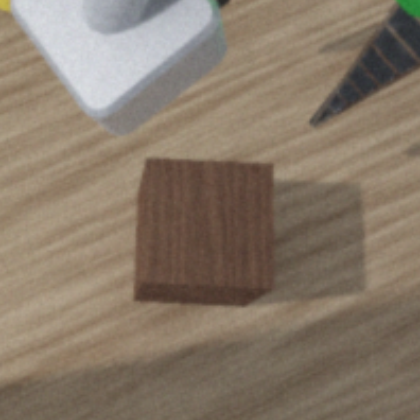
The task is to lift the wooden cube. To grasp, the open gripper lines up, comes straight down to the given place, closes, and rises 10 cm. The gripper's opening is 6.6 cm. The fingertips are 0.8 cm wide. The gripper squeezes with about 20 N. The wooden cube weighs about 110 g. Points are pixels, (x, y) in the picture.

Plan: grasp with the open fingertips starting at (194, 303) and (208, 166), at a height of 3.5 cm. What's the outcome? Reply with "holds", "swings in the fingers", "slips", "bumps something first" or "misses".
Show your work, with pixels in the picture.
Way in: clear.
The fingers overlap it by 2.1 cm from their tips.
Width at the pads: 5.6 cm
Once gripped, the pads press on it about 5° from head-on.
Weight: about 110 g
Center of mass: (198, 237), 0.0 cm horizontally from the middle of where it's gripped
The pads can hold that.
Answer: holds
